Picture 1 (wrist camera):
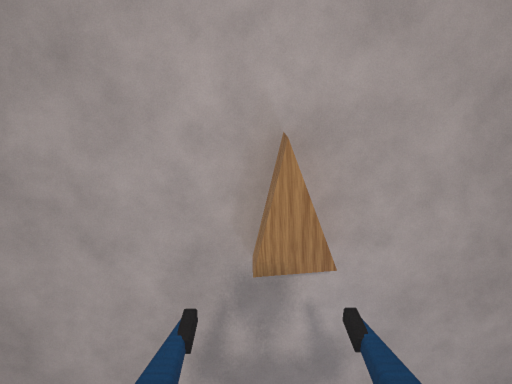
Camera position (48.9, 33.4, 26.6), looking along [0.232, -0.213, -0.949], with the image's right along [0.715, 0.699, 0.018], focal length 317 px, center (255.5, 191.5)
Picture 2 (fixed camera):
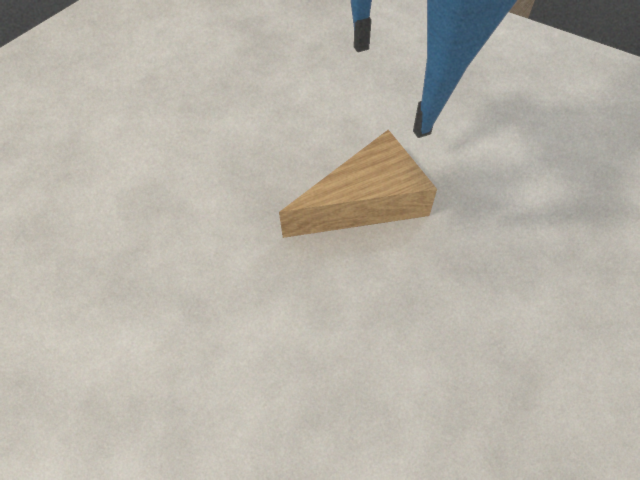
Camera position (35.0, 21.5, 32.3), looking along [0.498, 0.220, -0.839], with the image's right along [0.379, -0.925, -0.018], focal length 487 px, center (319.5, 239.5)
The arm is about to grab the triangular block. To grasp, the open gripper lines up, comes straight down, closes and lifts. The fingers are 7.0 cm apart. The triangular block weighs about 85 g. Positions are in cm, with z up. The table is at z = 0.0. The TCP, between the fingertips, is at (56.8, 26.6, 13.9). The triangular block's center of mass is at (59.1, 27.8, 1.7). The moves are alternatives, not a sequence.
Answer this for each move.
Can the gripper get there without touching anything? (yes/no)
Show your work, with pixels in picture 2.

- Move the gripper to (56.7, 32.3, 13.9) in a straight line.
Path of the gripper's tip: (389, 87) to (295, 66)
Height above the table: 13.9 cm to 13.9 cm
Nothing is in the way.
Answer: yes

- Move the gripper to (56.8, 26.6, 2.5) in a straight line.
Path of the gripper's tip: (389, 87) to (374, 209)
Height above the table: 13.9 cm to 2.5 cm
After 10.6 cm, a finger hits the triangular block at (356, 162).
Answer: no

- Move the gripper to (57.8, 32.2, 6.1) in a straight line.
Path of the gripper's tip: (389, 87) to (309, 146)
Height above the table: 13.9 cm to 6.1 cm
Nothing is in the way.
Answer: yes

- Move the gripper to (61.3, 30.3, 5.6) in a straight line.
Path of the gripper's tip: (389, 87) to (349, 126)
Height above the table: 13.9 cm to 5.6 cm
Nothing is in the way.
Answer: yes
